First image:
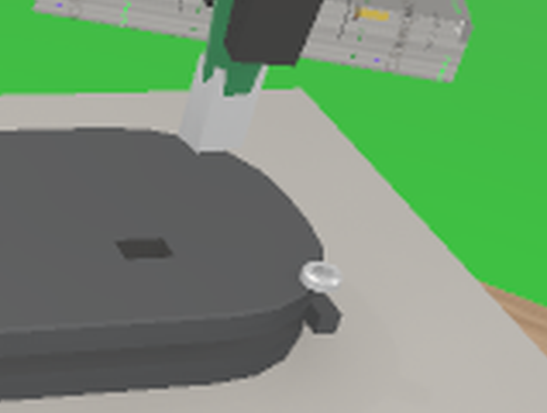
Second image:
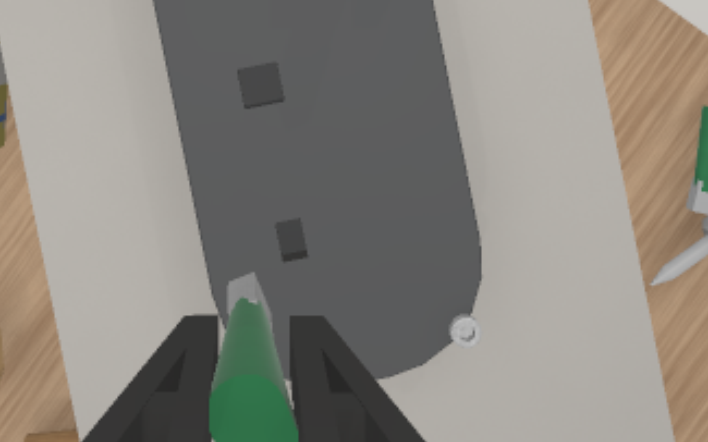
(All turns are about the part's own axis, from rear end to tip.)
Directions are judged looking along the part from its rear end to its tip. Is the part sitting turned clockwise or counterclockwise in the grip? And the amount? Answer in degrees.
22° counterclockwise
